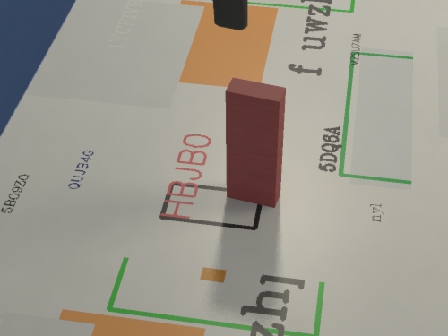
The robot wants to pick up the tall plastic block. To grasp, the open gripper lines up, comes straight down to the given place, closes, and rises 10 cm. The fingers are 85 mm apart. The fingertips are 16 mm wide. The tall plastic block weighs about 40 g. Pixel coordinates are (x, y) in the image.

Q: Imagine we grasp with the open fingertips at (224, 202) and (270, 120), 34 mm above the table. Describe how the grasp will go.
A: It's held firmly, and lifts cleanly.
